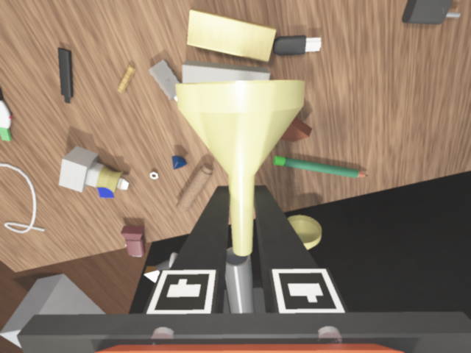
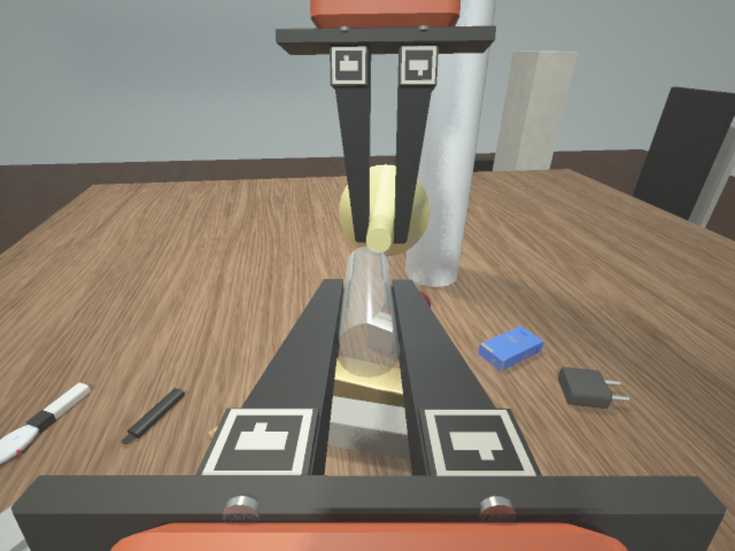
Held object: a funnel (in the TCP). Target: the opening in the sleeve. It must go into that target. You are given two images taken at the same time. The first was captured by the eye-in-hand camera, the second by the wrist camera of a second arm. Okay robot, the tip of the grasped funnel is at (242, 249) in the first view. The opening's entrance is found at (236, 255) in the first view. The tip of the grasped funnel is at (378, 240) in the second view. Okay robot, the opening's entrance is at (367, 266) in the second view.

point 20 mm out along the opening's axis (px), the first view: (233, 230)
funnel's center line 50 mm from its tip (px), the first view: (241, 169)
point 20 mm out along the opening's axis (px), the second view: (367, 250)
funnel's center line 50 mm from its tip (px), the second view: (382, 221)
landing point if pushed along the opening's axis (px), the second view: (379, 249)
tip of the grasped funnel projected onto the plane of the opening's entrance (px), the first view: (244, 264)

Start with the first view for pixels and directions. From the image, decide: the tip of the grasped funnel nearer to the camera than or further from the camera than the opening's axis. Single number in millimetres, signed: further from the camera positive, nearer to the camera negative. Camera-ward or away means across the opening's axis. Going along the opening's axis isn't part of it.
-7.9

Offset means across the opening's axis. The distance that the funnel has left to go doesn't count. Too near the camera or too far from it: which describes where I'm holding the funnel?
Too near the camera.

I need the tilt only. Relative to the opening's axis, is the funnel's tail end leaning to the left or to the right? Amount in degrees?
right, 4°

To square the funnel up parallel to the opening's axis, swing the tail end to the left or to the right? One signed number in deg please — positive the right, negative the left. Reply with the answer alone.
-4

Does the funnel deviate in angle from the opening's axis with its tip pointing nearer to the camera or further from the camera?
nearer

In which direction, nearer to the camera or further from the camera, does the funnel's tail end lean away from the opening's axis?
further
